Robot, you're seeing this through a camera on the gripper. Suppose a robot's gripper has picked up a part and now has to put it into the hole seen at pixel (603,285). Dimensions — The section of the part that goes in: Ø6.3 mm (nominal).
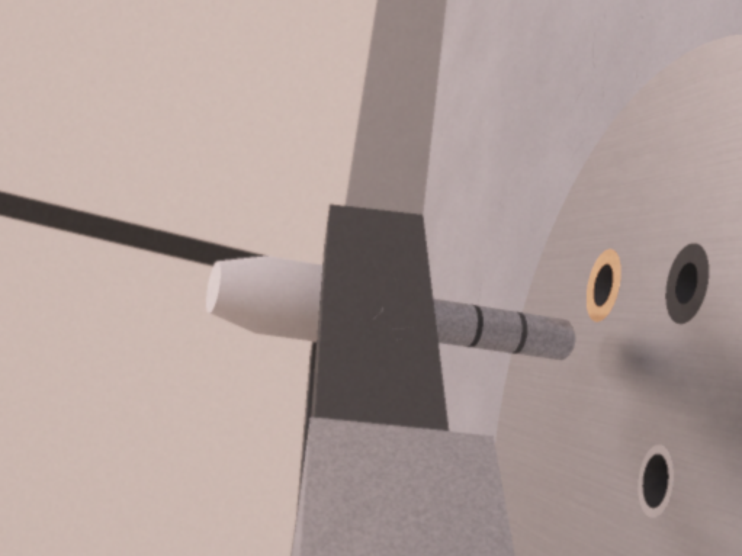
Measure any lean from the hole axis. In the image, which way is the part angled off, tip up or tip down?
Tip up
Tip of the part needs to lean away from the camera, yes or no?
No
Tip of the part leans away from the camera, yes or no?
Yes
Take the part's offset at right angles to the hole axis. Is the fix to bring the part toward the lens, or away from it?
Away from the lens, 3 mm.
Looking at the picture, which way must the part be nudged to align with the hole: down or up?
Up
